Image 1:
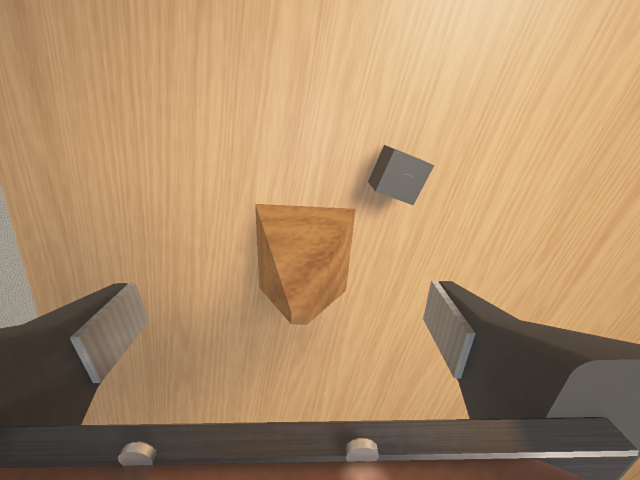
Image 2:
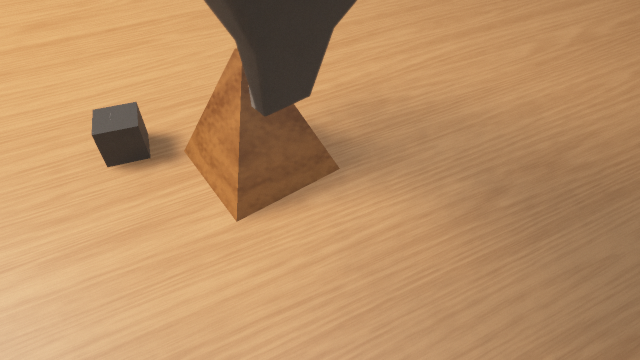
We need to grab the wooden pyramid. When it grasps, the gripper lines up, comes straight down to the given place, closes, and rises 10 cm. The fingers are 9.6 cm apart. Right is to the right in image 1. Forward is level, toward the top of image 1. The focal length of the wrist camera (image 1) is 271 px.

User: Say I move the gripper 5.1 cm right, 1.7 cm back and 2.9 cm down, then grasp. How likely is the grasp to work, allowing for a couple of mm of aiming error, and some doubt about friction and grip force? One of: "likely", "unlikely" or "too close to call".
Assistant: unlikely

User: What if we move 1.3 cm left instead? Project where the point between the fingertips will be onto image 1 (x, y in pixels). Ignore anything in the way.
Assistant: (247, 301)

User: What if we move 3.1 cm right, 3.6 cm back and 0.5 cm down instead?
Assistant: (365, 362)

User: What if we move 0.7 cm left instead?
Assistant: (265, 301)

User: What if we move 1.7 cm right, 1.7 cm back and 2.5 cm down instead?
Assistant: (331, 295)

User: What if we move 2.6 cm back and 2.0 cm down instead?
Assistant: (293, 319)

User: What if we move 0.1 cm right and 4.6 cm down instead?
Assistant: (297, 242)

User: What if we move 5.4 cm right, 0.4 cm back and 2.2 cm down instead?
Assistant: (418, 275)

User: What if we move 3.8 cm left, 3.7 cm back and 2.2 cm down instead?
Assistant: (215, 336)
